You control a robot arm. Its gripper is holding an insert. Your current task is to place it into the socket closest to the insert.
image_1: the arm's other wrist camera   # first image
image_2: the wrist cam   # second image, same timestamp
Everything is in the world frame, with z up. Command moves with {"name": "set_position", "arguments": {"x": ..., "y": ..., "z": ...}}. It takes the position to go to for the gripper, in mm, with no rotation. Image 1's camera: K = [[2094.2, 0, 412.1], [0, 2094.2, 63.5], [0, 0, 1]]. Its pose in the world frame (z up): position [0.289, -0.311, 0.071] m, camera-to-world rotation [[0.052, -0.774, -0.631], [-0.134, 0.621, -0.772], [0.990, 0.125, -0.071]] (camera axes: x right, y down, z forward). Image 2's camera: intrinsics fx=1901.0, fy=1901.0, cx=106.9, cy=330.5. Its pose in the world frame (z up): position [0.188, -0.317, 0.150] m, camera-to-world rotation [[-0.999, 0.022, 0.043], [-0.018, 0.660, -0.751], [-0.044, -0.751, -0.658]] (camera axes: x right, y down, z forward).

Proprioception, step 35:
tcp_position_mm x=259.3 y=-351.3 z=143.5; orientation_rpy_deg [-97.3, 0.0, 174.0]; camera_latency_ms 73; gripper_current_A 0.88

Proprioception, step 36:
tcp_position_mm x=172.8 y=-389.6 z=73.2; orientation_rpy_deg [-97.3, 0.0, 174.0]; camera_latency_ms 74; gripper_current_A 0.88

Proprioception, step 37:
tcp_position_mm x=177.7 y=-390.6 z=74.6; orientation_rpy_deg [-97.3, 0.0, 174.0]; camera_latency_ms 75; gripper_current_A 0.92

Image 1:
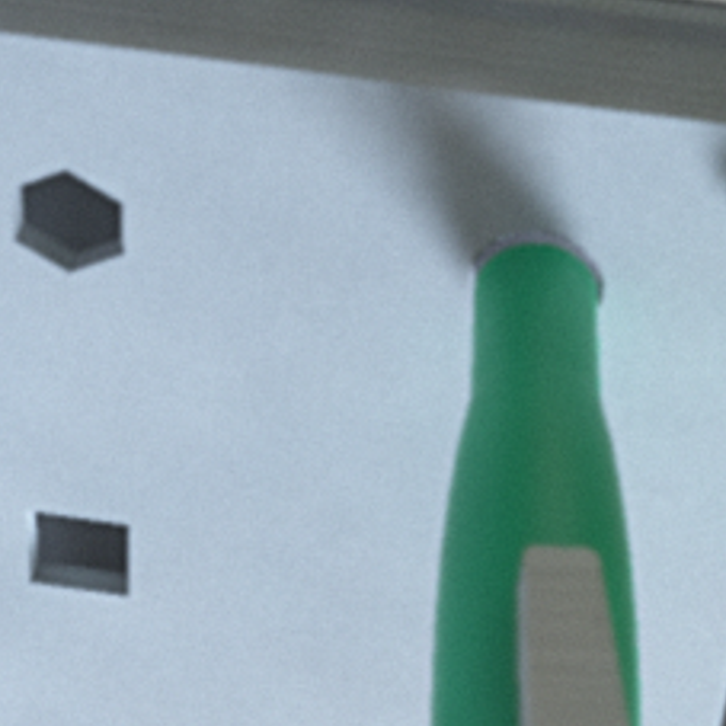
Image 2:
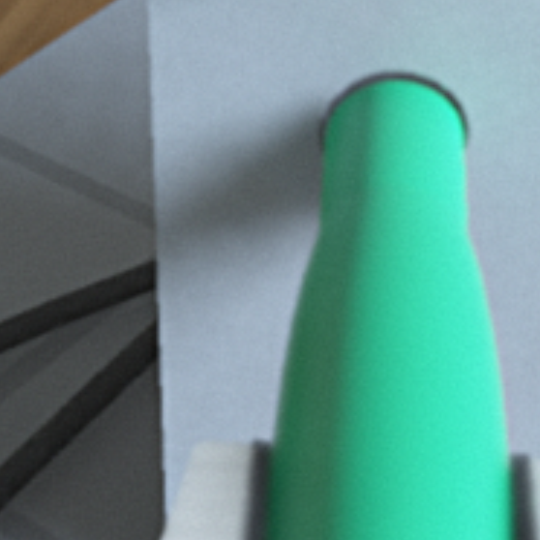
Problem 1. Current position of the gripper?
x=177.7 y=-390.6 z=74.6
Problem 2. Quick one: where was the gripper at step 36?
x=172.8 y=-389.6 z=73.2
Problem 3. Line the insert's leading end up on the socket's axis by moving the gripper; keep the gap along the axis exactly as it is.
{"name": "set_position", "arguments": {"x": 177.7, "y": -390.6, "z": 74.6}}
